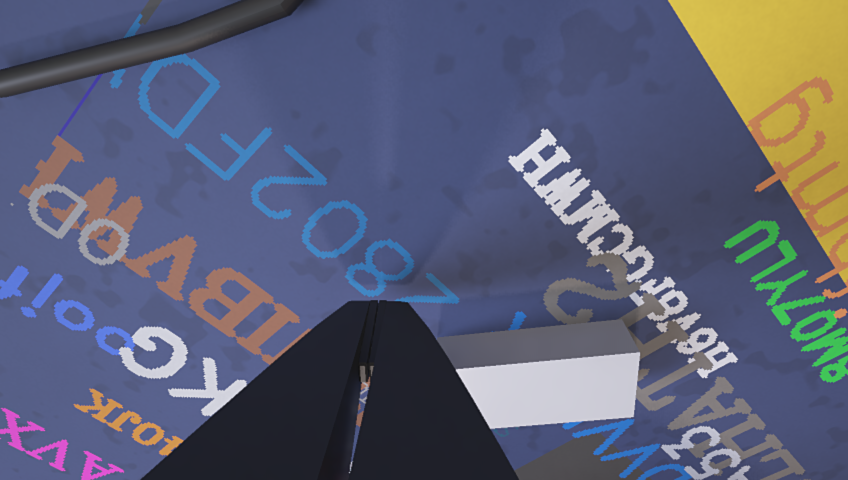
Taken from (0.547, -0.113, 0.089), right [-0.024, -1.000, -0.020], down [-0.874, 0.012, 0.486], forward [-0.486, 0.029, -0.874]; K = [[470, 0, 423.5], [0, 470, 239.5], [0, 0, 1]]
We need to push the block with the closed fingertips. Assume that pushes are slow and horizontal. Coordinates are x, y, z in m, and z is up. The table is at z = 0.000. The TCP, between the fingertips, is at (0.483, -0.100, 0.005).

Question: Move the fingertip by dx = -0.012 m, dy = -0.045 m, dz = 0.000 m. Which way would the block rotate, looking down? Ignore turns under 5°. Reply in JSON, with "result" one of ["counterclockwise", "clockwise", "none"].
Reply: {"result": "clockwise"}

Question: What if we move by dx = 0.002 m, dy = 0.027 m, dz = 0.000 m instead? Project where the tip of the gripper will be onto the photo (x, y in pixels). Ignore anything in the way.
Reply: (255, 301)

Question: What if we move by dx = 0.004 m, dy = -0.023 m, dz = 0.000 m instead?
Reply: (481, 293)

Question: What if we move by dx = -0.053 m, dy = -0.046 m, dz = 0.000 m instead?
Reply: (559, 461)
